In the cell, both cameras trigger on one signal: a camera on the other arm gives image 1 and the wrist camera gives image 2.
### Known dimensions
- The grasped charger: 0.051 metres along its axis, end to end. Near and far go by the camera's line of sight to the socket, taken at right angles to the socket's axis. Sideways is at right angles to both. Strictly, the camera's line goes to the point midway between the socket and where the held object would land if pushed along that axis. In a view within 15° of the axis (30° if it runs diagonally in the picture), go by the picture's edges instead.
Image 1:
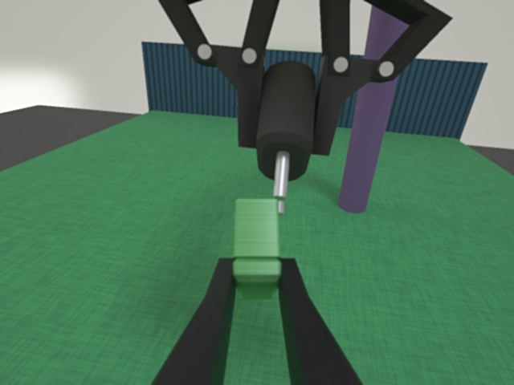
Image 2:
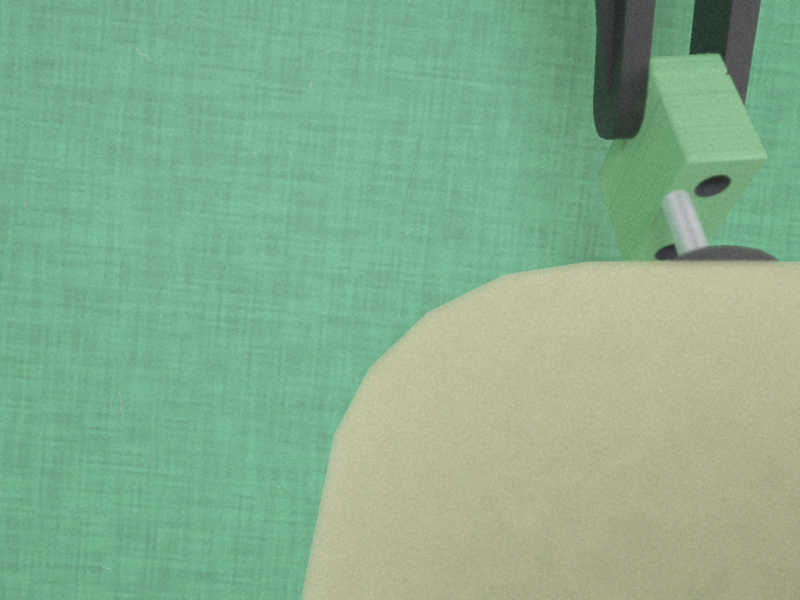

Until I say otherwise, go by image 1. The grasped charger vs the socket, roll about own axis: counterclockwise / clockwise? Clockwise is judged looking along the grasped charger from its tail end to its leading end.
clockwise
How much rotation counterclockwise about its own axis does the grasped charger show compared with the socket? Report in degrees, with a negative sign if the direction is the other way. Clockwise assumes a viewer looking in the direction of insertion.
-1.9
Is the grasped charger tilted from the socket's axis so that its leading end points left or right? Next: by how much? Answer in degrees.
left, 6.3°
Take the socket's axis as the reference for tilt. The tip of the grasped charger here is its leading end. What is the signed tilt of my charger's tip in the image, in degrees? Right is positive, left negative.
-6.3°
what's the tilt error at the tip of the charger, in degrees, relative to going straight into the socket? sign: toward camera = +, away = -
-8.5°
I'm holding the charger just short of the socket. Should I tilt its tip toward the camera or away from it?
Toward the camera.
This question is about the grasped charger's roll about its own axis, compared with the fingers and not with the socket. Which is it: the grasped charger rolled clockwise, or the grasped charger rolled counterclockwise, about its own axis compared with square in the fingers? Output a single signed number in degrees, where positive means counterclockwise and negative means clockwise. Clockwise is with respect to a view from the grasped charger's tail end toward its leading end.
-3.3
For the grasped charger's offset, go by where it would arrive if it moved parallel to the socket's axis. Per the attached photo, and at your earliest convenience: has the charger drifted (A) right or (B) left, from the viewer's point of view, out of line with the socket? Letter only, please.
A
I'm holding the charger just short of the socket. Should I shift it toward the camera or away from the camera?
I should shift it away from the camera.
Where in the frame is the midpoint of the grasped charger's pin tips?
[278, 207]
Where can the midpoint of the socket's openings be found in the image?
[257, 219]
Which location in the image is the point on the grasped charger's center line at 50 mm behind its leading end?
[288, 92]
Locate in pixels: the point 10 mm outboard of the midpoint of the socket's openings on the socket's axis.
[257, 194]
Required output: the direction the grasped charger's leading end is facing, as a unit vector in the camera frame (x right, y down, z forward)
[-0.10, 0.94, -0.34]
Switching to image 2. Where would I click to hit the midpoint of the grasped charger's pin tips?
[655, 240]
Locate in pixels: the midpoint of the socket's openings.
[690, 221]
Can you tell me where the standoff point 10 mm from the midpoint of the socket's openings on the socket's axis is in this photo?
[708, 269]
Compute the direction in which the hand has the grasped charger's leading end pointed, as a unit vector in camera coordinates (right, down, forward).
[0.00, -0.78, 0.63]
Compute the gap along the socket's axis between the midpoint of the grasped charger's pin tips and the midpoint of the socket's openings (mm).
4.0 mm
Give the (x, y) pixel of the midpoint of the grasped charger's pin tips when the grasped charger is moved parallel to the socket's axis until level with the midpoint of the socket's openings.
[648, 220]
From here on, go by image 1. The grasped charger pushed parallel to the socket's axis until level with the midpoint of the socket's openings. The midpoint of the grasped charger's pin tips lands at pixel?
[279, 218]
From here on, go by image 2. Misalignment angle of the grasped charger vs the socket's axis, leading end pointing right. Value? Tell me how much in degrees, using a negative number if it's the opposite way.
0.8
